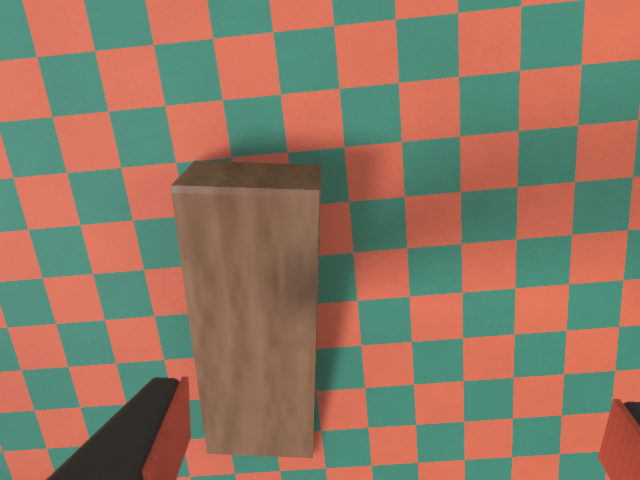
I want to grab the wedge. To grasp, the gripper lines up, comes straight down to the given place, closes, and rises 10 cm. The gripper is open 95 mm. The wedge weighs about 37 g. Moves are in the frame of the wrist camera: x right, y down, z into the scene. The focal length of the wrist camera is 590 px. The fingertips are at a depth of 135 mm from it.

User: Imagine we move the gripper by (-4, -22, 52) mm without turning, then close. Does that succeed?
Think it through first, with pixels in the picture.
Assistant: Open fingertips: (213, 291) and (512, 306)
Their height above the table: 3 mm
Way in: a finger hits the wedge at (197, 291).
Answer: No

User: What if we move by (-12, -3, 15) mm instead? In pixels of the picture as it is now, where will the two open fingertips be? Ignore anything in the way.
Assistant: (158, 376) and (530, 395)

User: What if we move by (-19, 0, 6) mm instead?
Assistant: (115, 400) and (512, 420)
